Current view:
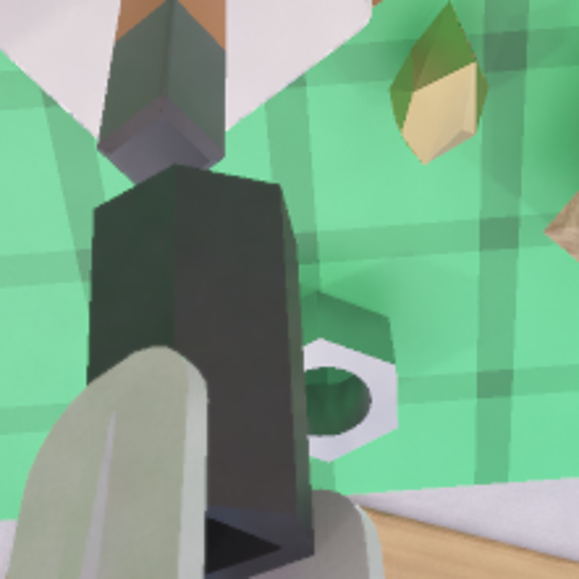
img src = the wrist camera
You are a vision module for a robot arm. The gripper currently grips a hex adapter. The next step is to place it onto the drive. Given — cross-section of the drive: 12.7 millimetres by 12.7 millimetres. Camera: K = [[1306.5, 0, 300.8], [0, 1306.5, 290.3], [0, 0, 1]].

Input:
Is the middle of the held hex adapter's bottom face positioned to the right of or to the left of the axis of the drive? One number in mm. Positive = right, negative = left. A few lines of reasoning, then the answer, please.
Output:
Leading end at [198, 225], drive at [160, 157]
Gap along the axis ≈ 13.1 mm
Pushed straight on, it lands at [200, 170]
Its miss has a component of 40.7 px right
Scale that way ≈ 7.49 px/mm
Offset = 40.7 / 7.49 = 5.4 mm
=> 5.4
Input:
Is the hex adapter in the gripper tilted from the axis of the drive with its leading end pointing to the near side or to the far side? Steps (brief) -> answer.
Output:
Leading end at [198, 225]
10 mm back along its center line: [198, 292]
If it were straight, that would be at [196, 272]
The difference has a component of 22.9 px to the far side
At about 6.55 px/mm, that's 22.9 / 6.55 = 3.5 mm
Its rear end leans asin(3.5 / 10) = 20° that way, so its leading end points to the near side
=> Near side
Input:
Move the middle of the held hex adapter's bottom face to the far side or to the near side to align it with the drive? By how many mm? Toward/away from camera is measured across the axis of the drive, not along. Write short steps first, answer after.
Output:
Leading end at [198, 225], drive at [160, 157]
Gap along the axis ≈ 13.1 mm
Pushed straight on, it lands at [200, 170]
Its miss has a component of 9.4 px to the far side
Scale that way ≈ 6.34 px/mm
Offset = 9.4 / 6.34 = 1.5 mm
=> Near side, 1.5 mm
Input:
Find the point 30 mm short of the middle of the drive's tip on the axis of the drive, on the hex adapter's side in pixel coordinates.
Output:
[148, 295]
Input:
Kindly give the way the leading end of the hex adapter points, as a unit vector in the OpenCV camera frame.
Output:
[-0.05, -0.85, 0.53]
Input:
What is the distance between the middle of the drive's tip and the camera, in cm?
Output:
17.7 cm
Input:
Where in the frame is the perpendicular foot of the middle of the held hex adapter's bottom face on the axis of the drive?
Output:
[155, 212]
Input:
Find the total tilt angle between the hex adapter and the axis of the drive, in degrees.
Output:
21°
